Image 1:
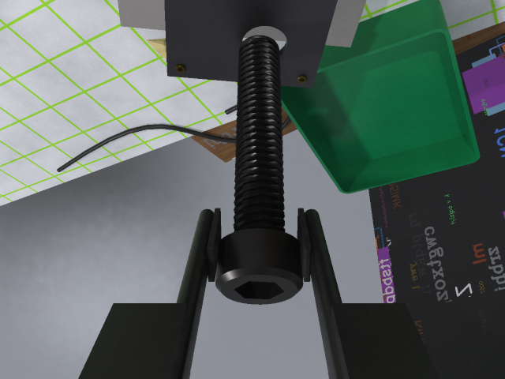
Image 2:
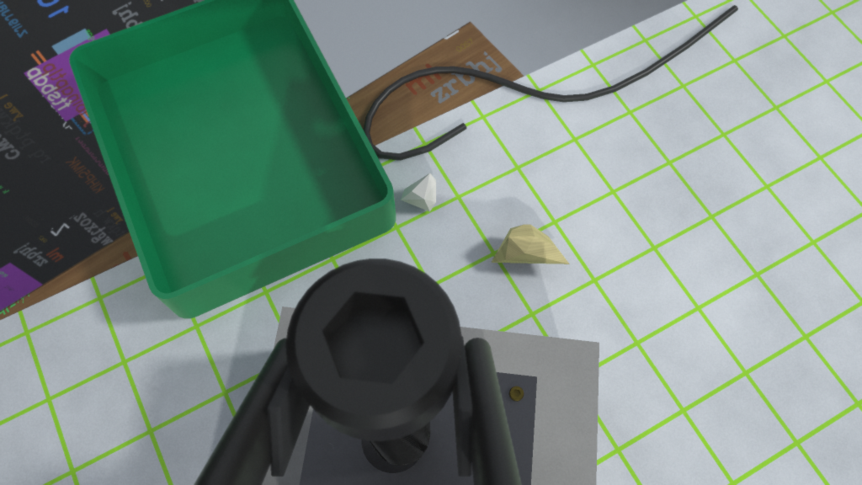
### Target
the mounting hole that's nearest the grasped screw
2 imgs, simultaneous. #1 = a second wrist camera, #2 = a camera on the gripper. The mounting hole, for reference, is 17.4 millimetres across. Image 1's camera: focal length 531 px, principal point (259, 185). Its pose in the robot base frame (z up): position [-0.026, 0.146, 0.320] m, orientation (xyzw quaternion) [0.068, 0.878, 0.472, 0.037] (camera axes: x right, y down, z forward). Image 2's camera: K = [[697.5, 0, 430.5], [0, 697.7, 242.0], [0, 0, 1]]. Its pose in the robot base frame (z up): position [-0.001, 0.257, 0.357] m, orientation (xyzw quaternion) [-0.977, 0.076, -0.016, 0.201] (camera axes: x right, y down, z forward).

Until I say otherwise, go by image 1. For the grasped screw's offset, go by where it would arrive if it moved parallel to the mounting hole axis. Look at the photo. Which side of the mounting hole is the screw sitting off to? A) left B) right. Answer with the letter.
A

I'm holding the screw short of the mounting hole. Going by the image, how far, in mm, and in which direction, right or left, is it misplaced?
2.1 mm, left

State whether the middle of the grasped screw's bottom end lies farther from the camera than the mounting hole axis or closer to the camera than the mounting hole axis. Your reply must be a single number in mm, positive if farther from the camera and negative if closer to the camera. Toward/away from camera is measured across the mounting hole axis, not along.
+0.7

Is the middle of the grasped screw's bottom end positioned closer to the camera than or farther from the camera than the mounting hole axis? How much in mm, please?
0.7 mm farther

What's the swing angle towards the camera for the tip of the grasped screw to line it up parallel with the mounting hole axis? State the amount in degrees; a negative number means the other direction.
0

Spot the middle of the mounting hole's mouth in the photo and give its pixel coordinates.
(264, 44)

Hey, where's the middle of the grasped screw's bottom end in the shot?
(259, 50)

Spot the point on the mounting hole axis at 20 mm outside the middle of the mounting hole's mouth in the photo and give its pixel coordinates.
(265, 82)

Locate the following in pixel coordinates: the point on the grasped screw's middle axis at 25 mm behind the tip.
(259, 98)

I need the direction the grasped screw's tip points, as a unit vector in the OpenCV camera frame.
[0.00, -0.83, 0.55]

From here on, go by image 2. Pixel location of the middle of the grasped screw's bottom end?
(400, 435)

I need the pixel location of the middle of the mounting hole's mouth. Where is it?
(393, 439)

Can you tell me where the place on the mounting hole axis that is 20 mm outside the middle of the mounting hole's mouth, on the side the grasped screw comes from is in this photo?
(389, 428)

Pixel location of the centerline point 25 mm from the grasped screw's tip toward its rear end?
(396, 420)

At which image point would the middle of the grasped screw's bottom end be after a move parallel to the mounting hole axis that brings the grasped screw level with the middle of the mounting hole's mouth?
(401, 436)

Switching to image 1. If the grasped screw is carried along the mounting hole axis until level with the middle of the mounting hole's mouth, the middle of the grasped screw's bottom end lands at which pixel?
(259, 45)

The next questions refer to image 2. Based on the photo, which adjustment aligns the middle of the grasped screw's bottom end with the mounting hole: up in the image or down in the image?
Down

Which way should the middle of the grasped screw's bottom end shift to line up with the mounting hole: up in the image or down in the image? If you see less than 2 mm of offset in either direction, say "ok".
ok
